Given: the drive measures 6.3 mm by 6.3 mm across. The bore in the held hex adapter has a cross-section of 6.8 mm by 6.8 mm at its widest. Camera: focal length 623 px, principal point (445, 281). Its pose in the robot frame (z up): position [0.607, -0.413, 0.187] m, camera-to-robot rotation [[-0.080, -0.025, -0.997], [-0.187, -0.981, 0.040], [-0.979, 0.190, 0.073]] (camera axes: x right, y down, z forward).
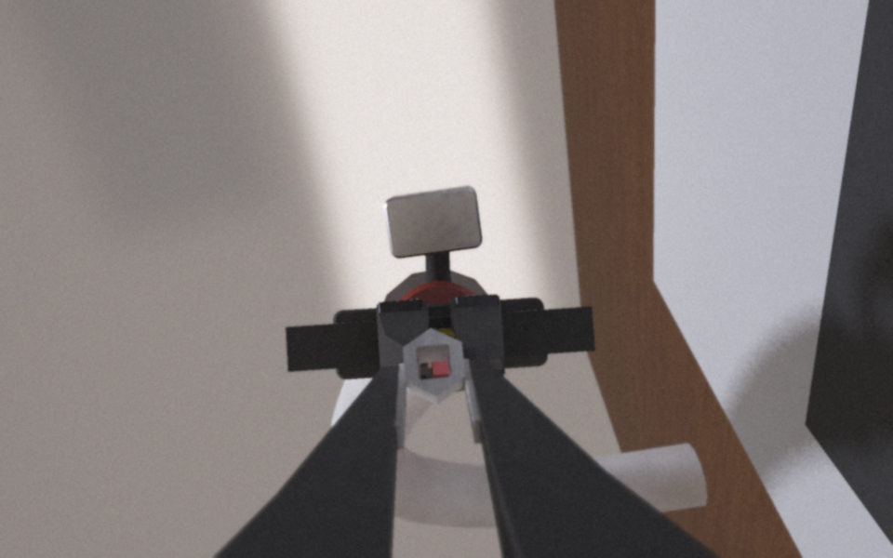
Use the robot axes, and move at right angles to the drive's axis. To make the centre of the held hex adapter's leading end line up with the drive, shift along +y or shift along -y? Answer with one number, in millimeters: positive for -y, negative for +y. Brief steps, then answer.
Move right ≈ 2.6 mm, along [-0.10, -0.19, -0.98]
Move toward the bottom of the picture ≈ -2.7 mm, along [0.02, -0.98, 0.19]
y: 2.6 × -0.19 + -2.7 × -0.98 = 2.2 mm
Answer: -2.2
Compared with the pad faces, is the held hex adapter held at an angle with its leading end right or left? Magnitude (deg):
0°
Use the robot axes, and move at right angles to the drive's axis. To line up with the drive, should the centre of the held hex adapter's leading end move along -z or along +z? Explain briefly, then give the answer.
Move right ≈ 2.6 mm, along [-0.10, -0.19, -0.98]
Move toward the bottom of the picture ≈ -2.7 mm, along [0.02, -0.98, 0.19]
z: 2.6 × -0.98 + -2.7 × 0.19 = -3.1 mm
Answer: -z
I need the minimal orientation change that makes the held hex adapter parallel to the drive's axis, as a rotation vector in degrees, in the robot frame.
[-1, -2, -13]
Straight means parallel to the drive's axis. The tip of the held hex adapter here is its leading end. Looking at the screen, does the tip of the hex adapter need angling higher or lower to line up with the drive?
Higher
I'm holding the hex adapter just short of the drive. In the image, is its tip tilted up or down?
Down
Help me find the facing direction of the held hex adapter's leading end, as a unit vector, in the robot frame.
[-0.97, -0.22, 0.13]
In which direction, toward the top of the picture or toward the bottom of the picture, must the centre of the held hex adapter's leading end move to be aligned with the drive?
up
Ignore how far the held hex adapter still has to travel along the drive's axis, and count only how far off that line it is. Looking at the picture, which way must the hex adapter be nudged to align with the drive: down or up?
Up
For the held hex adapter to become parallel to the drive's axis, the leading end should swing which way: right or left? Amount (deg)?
0°
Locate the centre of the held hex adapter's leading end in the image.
(434, 375)
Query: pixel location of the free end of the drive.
(445, 361)
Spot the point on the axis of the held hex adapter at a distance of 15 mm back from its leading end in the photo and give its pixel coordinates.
(434, 367)
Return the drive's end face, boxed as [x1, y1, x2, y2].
[431, 348, 458, 374]
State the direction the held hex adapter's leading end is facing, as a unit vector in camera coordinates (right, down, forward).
[-0.01, 0.26, 0.96]
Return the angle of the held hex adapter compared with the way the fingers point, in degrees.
30
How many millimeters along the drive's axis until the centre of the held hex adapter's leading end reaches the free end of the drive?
Unclear when looking along the axis: about 3 to 20 mm. A side view would help.
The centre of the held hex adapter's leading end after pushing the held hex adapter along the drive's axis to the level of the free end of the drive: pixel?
(434, 372)
